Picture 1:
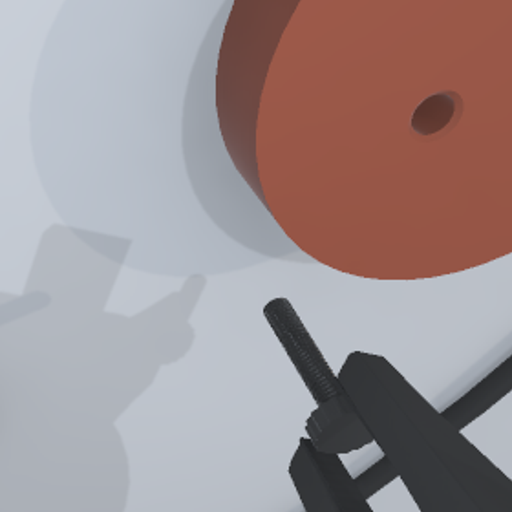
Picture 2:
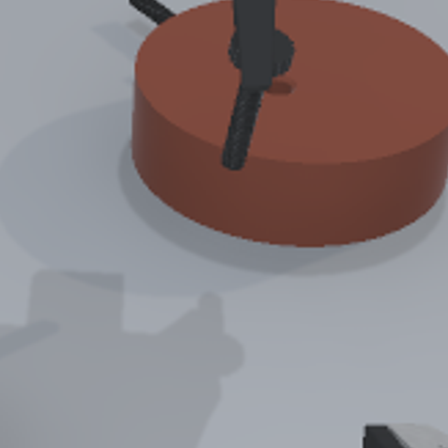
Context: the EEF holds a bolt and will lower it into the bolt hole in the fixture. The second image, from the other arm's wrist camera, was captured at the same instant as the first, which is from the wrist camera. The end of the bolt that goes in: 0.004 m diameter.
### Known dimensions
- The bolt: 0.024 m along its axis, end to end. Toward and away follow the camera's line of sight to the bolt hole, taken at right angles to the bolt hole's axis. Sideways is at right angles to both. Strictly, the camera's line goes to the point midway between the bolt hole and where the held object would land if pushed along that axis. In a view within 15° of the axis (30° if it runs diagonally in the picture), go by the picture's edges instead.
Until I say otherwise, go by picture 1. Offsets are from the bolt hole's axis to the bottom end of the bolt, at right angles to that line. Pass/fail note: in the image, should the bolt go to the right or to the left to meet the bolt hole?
To the right
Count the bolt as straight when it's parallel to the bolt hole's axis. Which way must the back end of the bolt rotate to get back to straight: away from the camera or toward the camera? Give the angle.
Toward the camera, 9°
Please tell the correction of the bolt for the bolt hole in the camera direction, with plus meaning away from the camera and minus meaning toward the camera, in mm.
-5.8 mm
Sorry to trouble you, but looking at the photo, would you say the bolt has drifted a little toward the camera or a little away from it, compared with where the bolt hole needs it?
away
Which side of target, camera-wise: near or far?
Far.
